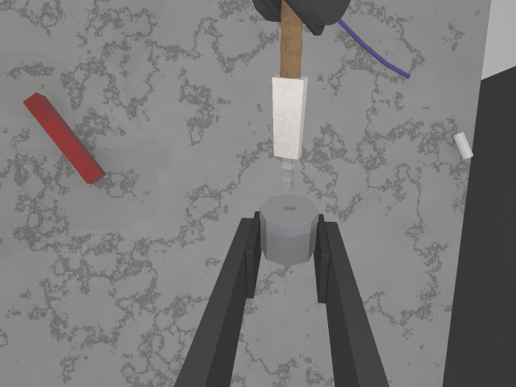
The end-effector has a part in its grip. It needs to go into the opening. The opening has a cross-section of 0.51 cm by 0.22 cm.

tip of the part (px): (286, 189)
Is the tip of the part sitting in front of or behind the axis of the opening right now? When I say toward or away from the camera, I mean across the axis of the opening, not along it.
in front
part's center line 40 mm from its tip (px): (290, 52)
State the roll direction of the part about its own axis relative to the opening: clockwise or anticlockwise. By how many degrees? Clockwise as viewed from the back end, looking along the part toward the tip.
Unclear from this view: probably between 26° clockwise and 7° anticlockwise. I'd look again from closer, or from another side.
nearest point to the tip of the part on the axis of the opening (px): (290, 187)
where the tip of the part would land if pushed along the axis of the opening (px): (285, 210)
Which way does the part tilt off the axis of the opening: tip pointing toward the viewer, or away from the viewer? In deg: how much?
0°
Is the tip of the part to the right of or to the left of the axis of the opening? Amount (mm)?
left, 1 mm
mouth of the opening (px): (289, 208)
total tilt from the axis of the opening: 0°
